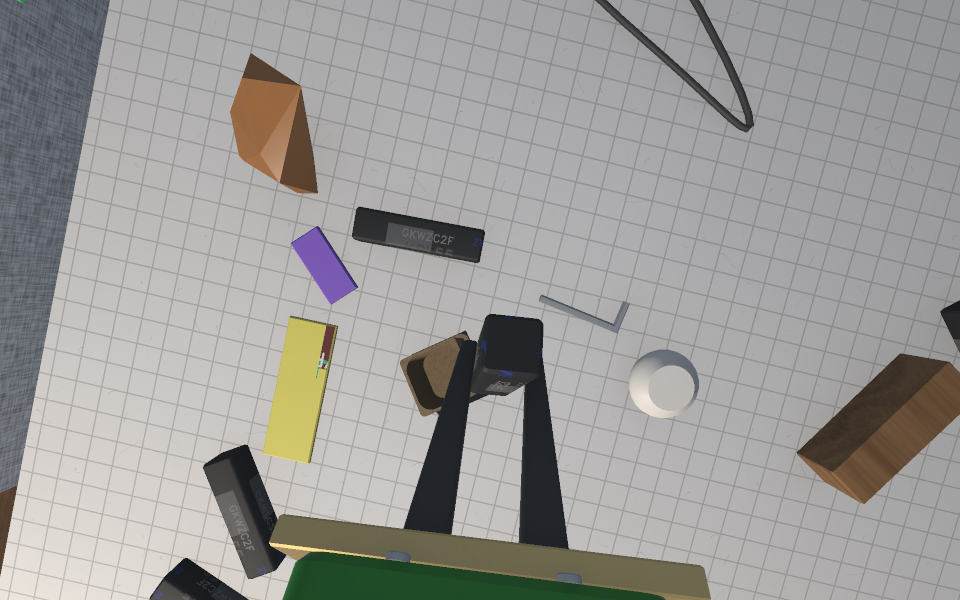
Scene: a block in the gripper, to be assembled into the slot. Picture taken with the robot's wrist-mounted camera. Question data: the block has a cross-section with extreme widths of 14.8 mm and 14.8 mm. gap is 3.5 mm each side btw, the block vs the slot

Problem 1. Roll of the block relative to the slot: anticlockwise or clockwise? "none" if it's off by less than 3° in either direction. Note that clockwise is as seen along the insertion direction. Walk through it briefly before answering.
Across its tip, its midline runs from (473, 373) to (507, 376)
Matched to the slot, that would run from (474, 381) to (505, 368)
So it's rolled about 29° clockwise
Final answer: Clockwise

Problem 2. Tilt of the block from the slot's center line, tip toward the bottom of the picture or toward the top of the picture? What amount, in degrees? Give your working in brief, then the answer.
Tip at (490, 374)
50 mm back along its center line: (508, 350)
If it were straight, that would be at (482, 392)
The difference has a component of 41.3 px toward the top of the picture
At about 3.94 px/mm, that's 41.3 / 3.94 = 10.5 mm
Its tail end leans asin(10.5 / 50) = 12° that way, so its tip points toward the bottom of the picture
Final answer: 12° down

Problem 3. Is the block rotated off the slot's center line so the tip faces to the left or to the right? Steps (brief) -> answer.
Tip at (490, 374)
50 mm back along its center line: (508, 350)
If it were straight, that would be at (482, 392)
The difference has a component of 26.3 px to the right
At about 3.89 px/mm, that's 26.3 / 3.89 = 6.8 mm
Its tail end leans asin(6.8 / 50) = 8° that way, so its tip points to the left
Final answer: Left

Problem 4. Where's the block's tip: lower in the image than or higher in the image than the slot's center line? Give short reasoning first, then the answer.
Tip at (490, 374), slot at (438, 376)
Gap along the axis ≈ 5.1 mm
Pushed straight in, it lands at (490, 373)
Its miss has a component of 3.4 px toward the top of the picture
Scale that way ≈ 2.59 px/mm
Offset = 3.4 / 2.59 = 1.3 mm
Final answer: Higher
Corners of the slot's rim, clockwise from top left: (402, 362), (452, 340), (474, 391), (423, 414)
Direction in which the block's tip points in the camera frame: [-0.07, 0.30, 0.95]
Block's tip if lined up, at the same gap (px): (435, 378)
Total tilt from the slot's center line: 14°
